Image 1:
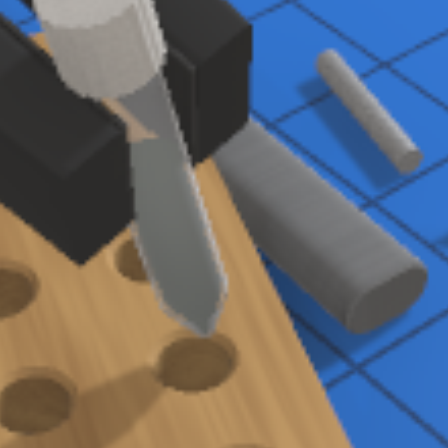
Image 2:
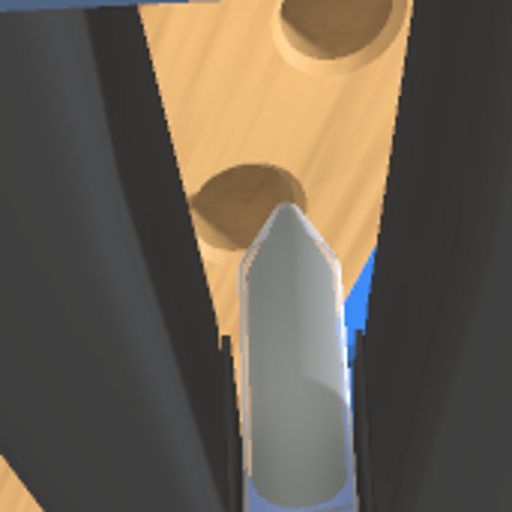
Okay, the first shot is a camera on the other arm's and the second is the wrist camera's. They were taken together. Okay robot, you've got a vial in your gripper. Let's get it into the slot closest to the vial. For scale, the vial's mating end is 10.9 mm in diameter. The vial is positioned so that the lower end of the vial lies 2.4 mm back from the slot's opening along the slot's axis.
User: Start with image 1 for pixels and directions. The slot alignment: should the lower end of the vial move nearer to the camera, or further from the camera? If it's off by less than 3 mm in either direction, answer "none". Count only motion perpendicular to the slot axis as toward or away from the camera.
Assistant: Nearer
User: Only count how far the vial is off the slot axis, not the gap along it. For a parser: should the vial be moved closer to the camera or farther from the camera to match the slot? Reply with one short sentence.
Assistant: It should be moved closer to the camera.
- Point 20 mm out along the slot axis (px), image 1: (185, 264)
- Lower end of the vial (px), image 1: (206, 330)
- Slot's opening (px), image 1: (193, 359)
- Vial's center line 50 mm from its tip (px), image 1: (127, 102)
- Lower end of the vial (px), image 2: (286, 212)
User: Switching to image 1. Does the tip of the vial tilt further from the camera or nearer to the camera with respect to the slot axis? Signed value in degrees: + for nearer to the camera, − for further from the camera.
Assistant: -8
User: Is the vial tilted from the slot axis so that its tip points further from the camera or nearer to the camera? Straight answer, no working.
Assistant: Further
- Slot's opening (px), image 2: (244, 215)
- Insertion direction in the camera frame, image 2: [-0.25, -0.80, 0.55]
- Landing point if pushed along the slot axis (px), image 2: (281, 197)
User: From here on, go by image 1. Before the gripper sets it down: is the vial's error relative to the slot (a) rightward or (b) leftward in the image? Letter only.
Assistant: a
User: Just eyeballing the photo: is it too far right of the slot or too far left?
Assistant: It's too far right.
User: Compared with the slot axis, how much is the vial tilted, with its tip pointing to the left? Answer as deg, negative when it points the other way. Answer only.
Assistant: -9
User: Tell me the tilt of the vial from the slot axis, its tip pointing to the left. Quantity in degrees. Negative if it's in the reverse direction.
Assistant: -9
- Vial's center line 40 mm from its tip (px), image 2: (300, 490)
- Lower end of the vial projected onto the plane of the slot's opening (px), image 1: (206, 340)
